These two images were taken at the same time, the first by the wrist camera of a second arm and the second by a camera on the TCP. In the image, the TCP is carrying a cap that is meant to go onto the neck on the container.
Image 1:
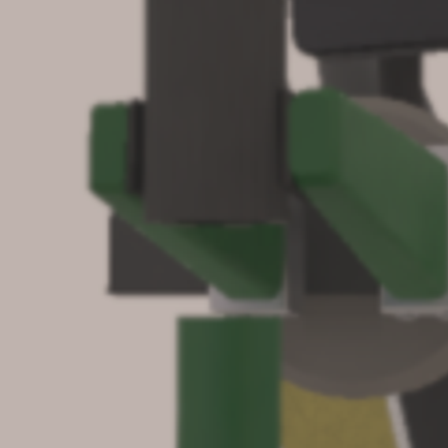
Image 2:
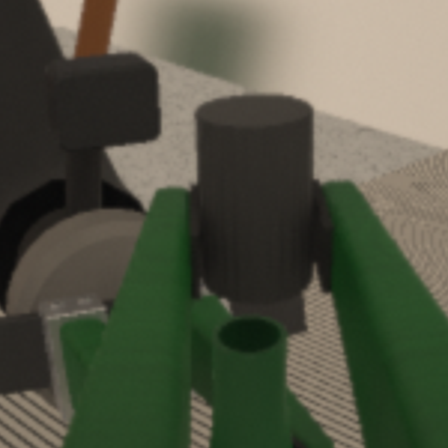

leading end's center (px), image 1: [217, 222]
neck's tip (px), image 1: [228, 315]
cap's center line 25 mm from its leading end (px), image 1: [215, 32]
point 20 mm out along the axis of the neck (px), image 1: [228, 160]
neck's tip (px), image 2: [249, 334]
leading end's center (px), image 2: [258, 277]
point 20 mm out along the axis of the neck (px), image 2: [248, 236]
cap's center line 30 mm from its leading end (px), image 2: [253, 110]
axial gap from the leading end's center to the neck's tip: 11.9 mm
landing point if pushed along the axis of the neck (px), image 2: [258, 334]
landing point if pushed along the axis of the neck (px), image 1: [217, 315]
